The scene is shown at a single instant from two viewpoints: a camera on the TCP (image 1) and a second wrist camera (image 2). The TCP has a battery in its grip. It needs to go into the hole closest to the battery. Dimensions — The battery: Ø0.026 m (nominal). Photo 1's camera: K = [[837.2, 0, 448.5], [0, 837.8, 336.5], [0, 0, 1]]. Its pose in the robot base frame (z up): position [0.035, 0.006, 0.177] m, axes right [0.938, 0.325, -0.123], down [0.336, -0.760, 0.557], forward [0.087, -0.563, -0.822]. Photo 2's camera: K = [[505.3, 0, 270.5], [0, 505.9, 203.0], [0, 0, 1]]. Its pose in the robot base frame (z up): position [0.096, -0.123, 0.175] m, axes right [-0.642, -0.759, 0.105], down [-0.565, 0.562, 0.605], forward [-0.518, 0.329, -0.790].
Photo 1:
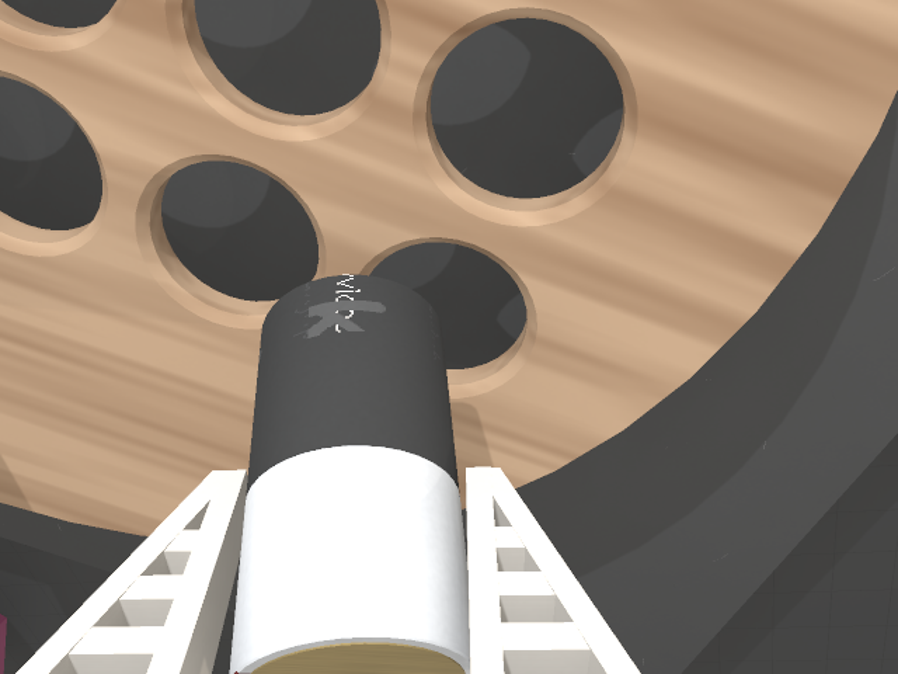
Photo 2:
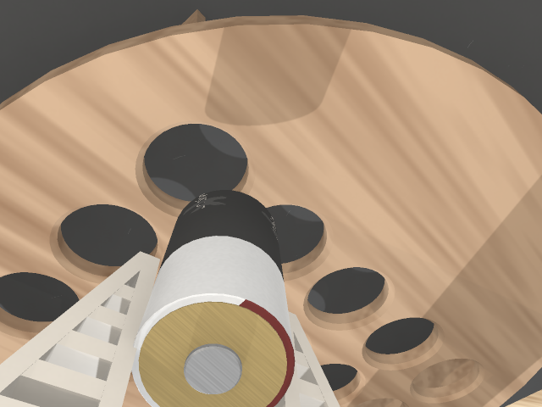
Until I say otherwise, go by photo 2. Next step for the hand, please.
Swing the battery's rear end 4 deg to the right and 17 deg away from the viewer, pivoting on its tip. Move the battery 7.2 mm to the left and 10.1 mm toward the viewer. Then push it straight in.

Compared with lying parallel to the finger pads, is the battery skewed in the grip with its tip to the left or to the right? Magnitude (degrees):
right, 5 deg
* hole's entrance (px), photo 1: (441, 323)
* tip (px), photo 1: (353, 338)
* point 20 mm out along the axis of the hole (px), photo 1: (422, 399)
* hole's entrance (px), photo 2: (196, 173)
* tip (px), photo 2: (225, 238)
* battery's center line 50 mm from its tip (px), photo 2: (213, 366)
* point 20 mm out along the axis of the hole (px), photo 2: (195, 222)
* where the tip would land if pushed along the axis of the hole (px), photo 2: (224, 204)
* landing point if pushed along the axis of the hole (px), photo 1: (372, 288)

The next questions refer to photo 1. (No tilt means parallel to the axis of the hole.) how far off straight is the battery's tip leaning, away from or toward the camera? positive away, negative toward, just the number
-10°

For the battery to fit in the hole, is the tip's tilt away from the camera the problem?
No
